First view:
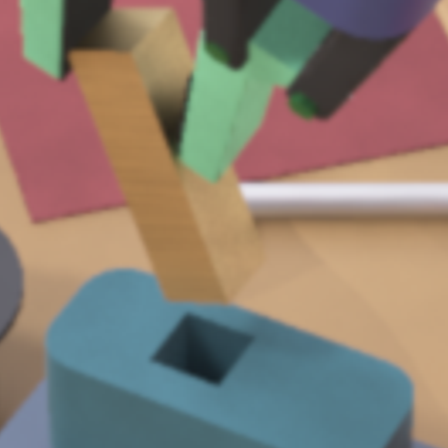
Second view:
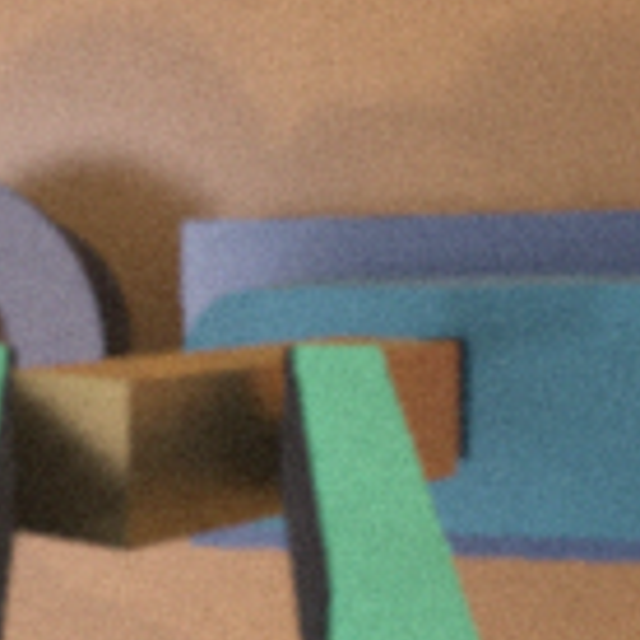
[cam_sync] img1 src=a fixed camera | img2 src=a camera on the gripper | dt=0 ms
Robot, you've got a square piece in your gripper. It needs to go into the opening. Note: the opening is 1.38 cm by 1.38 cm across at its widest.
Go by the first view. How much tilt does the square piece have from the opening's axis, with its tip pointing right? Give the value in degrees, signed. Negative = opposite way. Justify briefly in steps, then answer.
Tip at (216, 279)
50 mm back along its center line: (121, 34)
If it were straight, that would be at (216, 53)
The difference has a component of 95.5 px left
At about 6.12 px/mm, that's 95.5 / 6.12 = 15.6 mm
Its back end leans asin(15.6 / 50) = 18° that way, so its tip points right
=> 18

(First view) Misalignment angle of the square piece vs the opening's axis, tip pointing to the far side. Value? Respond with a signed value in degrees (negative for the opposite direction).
-11
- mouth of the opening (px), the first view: (202, 348)
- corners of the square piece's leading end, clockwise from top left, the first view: (204, 255), (267, 258), (228, 305), (165, 300)
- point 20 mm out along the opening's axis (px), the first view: (202, 264)
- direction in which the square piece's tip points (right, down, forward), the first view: [0.30, 0.85, 0.43]
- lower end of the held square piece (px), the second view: (400, 404)
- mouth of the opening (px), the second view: (409, 398)
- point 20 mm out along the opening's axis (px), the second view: (373, 420)
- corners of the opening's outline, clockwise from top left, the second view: (348, 337), (469, 337), (471, 461), (350, 458)
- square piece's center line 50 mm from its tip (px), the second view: (72, 457)
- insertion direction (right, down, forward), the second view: [0.31, -0.04, 0.95]
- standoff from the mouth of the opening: 16.4 mm
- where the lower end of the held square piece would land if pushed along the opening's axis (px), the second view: (427, 387)
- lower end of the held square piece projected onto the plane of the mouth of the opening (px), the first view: (216, 348)

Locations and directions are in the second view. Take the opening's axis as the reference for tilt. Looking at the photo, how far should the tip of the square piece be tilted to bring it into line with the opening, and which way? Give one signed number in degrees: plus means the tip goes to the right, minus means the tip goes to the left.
-21°

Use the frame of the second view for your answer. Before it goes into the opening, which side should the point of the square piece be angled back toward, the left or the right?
It should be angled back toward the left.
